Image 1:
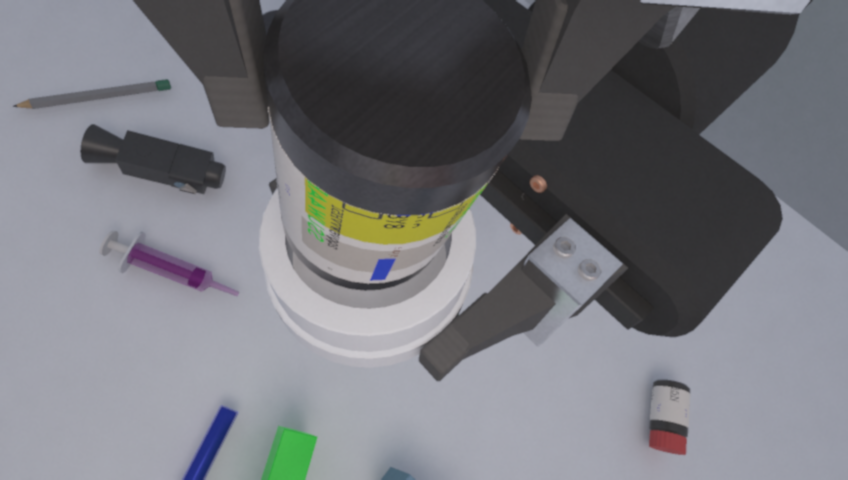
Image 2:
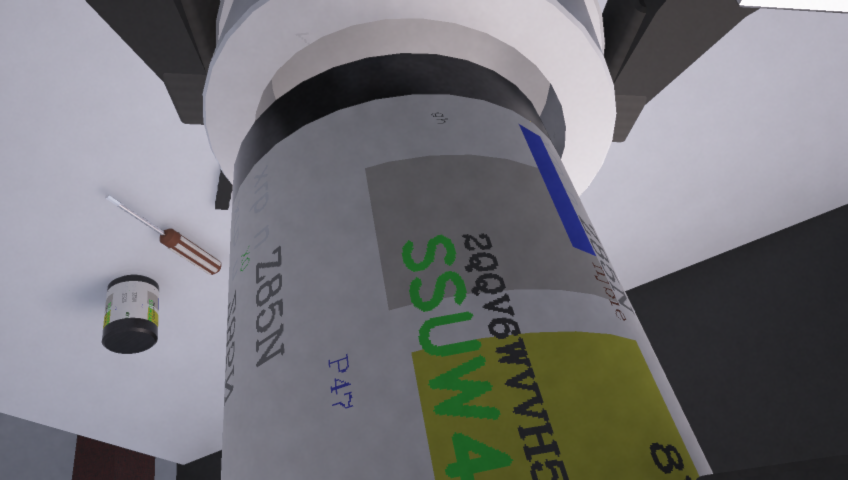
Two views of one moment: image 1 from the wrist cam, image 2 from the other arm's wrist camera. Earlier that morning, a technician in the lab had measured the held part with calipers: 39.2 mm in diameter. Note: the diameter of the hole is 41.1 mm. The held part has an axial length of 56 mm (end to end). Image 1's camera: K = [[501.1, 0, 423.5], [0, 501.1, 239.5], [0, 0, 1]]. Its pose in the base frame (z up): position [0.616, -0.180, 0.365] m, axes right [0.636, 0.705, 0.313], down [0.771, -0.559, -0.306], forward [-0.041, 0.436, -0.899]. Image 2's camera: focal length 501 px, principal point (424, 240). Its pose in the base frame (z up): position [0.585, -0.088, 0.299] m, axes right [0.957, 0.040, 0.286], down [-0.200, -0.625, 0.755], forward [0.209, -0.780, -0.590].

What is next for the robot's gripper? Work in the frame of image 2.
Tilt the held part's rear end 10° left, pivoting on its leading end. Shift the held part 2.2 mm right. Then guide it straight in.
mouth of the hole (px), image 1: (369, 230)
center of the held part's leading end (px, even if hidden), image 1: (365, 214)
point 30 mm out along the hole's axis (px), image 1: (366, 155)
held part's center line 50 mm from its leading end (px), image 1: (400, 82)
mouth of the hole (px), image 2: (411, 159)
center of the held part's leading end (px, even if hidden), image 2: (394, 177)
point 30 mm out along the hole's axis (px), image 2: (409, 374)
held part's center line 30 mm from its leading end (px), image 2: (442, 405)
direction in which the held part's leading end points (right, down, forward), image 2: [-0.19, -0.80, 0.57]
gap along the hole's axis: 4.0 mm
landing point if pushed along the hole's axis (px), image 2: (394, 155)
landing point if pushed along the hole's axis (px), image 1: (365, 222)
